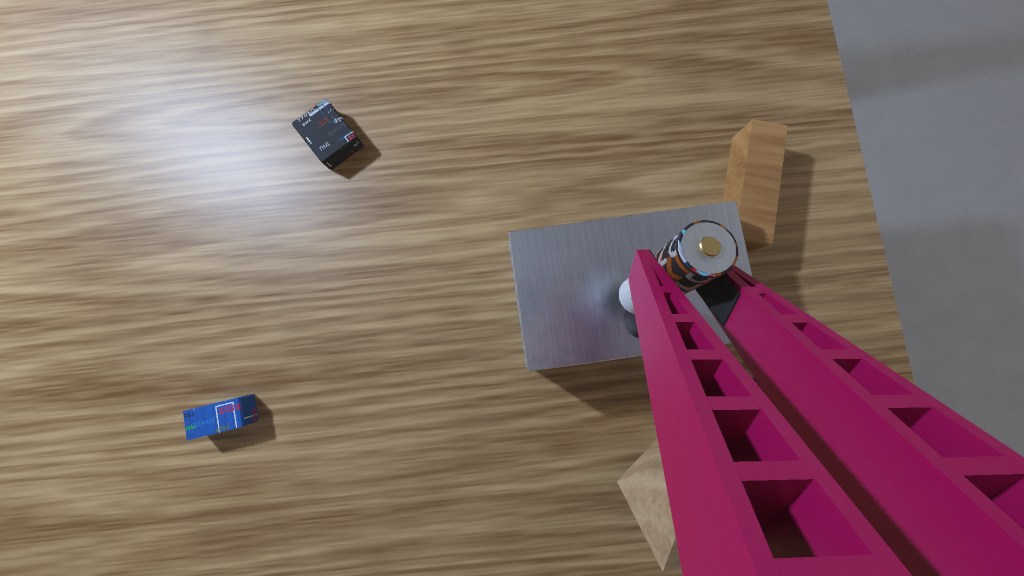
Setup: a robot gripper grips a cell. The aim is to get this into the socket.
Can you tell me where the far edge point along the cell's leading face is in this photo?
(656, 292)
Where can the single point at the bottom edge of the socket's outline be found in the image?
(646, 338)
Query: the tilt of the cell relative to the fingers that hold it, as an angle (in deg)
50.2
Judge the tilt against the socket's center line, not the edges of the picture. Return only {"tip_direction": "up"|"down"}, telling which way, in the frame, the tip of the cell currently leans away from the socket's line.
{"tip_direction": "down"}
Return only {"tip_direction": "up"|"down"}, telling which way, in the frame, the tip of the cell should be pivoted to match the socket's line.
{"tip_direction": "up"}
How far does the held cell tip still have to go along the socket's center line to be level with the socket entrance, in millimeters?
14.0 mm
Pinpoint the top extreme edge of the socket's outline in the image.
(637, 301)
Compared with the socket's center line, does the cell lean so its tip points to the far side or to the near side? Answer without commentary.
near side
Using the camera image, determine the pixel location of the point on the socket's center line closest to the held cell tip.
(652, 318)
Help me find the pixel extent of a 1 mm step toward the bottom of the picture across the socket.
2.0
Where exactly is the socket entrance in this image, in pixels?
(642, 319)
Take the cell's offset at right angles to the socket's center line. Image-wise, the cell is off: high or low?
High
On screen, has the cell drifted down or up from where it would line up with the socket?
Up
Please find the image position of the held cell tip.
(637, 295)
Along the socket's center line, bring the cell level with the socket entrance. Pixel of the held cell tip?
(628, 298)
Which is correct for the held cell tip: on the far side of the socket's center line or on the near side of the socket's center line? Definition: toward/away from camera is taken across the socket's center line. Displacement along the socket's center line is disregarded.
near side
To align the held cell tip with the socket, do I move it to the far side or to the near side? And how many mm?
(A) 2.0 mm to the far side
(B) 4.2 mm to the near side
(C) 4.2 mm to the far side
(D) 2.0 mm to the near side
C
